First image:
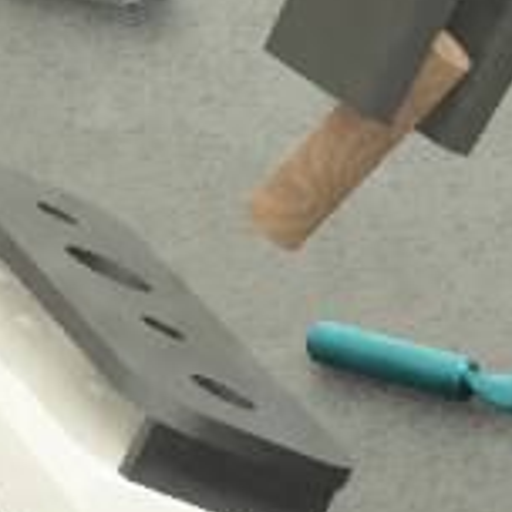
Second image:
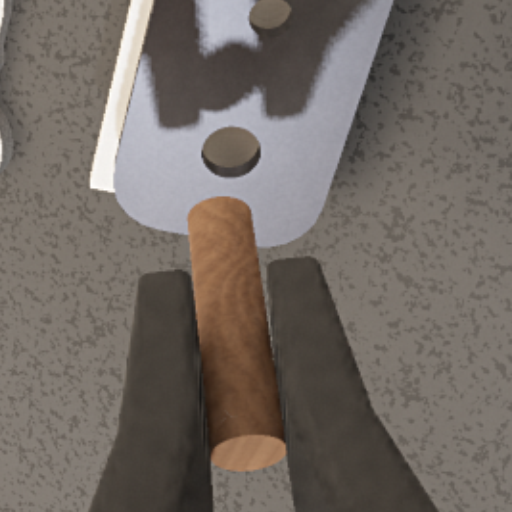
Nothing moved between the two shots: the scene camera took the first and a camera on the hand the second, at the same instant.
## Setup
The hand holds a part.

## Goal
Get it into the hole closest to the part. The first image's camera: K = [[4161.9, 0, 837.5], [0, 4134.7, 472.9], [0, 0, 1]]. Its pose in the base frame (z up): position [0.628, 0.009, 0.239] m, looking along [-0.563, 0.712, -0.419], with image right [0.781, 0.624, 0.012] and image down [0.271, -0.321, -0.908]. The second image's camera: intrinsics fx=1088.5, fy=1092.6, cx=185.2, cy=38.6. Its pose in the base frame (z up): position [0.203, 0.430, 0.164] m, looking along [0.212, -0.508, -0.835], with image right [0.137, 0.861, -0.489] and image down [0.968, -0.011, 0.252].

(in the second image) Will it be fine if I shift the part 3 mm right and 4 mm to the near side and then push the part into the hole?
Not yet. That move goes the wrong way. Tilt the part's back end 19 degrees to the near side, pivoting on its tip. Move the part 3 mm right and 4 mm to the far side. Then slide it straight in.
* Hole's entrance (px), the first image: [222, 392]
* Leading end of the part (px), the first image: [271, 226]
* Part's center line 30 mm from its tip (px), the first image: [423, 66]
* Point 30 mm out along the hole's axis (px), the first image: [329, 191]
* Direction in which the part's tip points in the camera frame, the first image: [-0.68, 0.66, 0.30]
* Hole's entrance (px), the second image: [231, 152]
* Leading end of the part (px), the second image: [219, 216]
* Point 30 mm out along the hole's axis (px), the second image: [246, 268]
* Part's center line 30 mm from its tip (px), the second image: [244, 421]
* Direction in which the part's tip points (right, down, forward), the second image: [-0.08, -0.69, 0.72]
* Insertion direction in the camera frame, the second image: [-0.03, -0.42, 0.91]
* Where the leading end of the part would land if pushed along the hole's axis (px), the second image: [211, 135]
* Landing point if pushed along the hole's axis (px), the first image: [191, 375]

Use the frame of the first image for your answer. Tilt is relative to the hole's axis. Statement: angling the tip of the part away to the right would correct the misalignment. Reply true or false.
true

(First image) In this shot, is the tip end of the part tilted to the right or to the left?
It's tilted to the left.
